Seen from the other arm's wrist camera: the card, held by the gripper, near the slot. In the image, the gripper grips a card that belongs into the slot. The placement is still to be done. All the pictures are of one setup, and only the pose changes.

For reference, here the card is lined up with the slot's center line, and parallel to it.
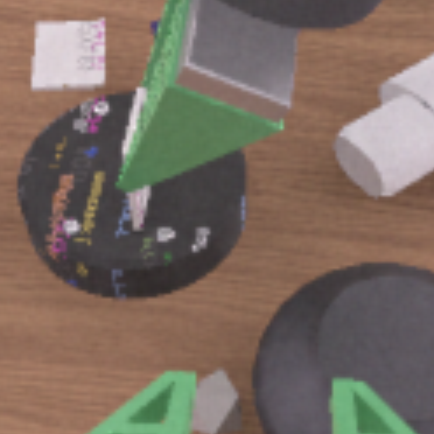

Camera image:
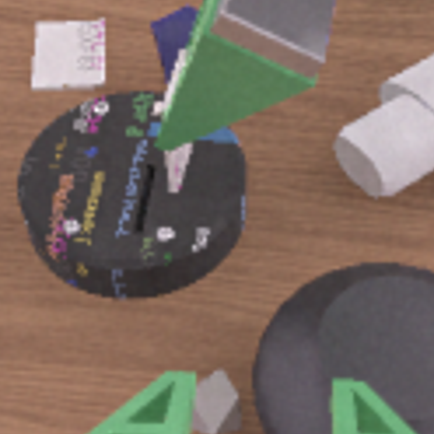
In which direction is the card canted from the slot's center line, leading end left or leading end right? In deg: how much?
Right, 0.9°

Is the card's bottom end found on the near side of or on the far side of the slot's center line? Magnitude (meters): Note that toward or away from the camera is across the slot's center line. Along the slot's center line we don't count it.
Far side, 0.0078 m

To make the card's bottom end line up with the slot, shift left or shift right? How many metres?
Left, 0.0122 m

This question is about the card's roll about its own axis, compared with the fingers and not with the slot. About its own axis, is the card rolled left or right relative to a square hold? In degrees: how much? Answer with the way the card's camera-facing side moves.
0.0°

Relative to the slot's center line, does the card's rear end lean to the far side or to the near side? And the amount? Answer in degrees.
Far side, 2.0°

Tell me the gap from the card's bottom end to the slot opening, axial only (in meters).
0.0050 m

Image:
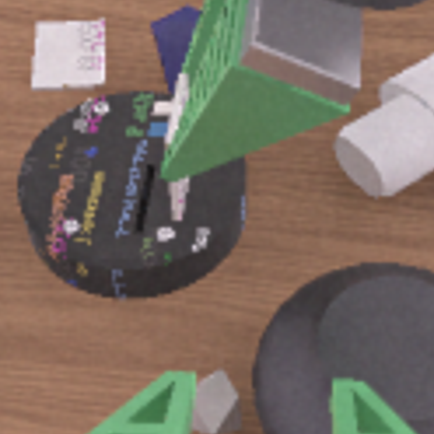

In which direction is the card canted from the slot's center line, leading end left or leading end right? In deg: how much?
0.0°

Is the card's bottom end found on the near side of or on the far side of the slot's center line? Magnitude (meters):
Near side, 0.0038 m

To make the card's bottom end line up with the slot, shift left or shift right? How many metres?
Left, 0.0111 m

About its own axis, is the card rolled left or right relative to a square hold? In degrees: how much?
0.0°

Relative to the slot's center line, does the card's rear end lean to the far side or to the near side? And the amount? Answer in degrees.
0.0°

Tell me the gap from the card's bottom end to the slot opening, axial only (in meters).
0.0079 m

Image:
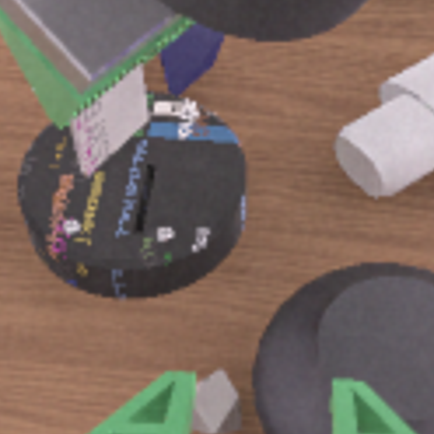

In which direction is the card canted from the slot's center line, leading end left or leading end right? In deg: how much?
Right, 0.5°

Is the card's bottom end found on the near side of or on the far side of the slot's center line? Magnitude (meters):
Near side, 0.0017 m

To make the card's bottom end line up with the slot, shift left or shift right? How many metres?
Right, 0.0055 m

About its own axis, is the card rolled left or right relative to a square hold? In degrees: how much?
0.0°

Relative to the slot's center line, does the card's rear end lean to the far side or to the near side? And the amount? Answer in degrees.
Near side, 2.0°

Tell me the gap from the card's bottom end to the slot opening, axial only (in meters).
0.0259 m

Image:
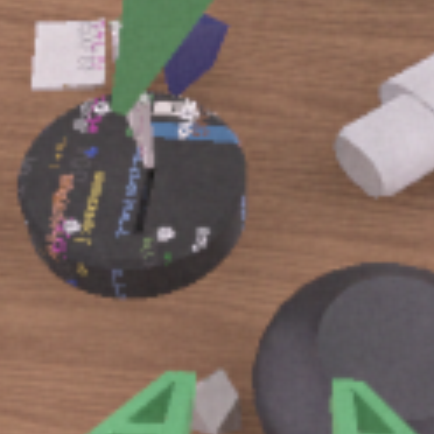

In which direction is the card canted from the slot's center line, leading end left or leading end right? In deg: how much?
Left, 1.3°

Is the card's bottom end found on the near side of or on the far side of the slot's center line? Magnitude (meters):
0.0000 m

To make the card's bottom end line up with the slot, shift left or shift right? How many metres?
Left, 0.0002 m

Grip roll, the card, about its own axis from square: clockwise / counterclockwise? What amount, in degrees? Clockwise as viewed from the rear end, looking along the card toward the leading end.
Counterclockwise, 28.1°

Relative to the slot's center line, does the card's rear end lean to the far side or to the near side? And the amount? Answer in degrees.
Near side, 12.6°

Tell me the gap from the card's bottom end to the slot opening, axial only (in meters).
0.0295 m

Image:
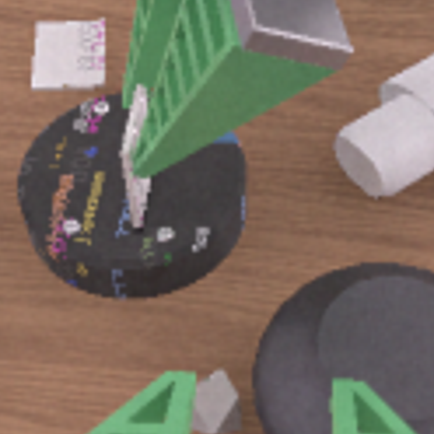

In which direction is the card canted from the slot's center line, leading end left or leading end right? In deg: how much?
0.0°

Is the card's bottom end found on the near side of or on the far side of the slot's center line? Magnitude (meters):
Far side, 0.0001 m

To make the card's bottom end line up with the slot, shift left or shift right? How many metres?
Right, 0.0001 m

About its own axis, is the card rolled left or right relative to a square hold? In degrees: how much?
Left, 15.5°

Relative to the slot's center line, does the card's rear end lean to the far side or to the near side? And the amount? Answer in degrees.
Near side, 0.1°

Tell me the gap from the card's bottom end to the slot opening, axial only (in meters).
0.0018 m

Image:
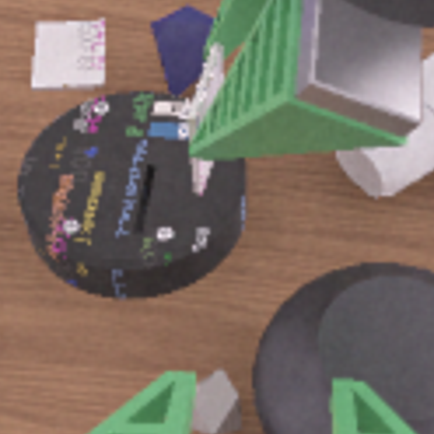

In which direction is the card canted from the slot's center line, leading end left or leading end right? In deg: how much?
Right, 0.7°

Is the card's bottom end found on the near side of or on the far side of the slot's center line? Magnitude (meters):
Near side, 0.0038 m

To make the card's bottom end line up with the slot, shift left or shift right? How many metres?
Left, 0.0190 m

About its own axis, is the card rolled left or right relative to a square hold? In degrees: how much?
Left, 8.2°

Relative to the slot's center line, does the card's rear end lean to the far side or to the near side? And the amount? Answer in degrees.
Near side, 3.7°

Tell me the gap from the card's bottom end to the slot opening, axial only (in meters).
0.0194 m
